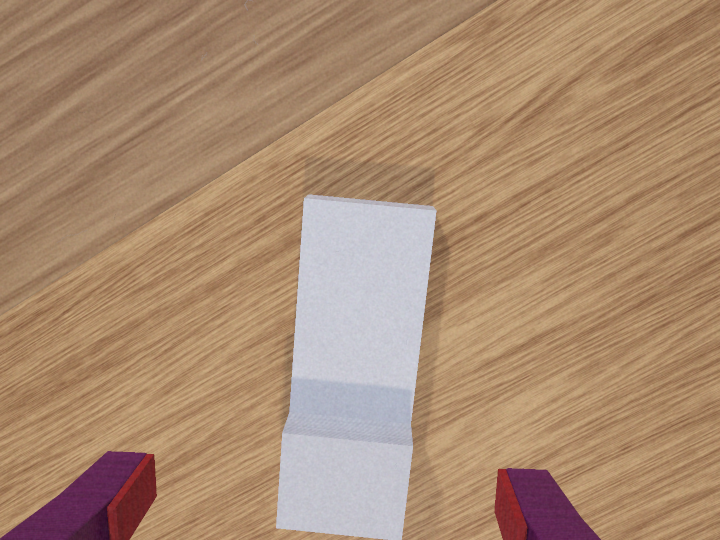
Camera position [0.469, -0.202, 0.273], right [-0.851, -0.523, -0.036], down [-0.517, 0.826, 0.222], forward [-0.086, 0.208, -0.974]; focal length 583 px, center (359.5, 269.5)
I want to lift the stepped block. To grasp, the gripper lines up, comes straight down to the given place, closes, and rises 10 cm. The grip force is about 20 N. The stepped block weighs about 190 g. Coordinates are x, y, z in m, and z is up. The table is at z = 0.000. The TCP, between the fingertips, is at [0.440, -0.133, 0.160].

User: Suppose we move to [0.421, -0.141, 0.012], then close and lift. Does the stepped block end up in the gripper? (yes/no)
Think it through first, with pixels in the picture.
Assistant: Open fingertips: [318, 304] and [477, 309]
Their height above the table: 0.012 m
Way in: a finger hits the stepped block at [314, 317].
Answer: no

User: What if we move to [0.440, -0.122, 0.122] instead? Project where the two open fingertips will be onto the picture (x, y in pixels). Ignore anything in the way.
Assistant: [188, 430] and [447, 440]

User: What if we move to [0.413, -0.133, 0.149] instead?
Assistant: [273, 503] and [581, 516]

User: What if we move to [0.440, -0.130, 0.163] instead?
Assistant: [143, 496] and [487, 511]
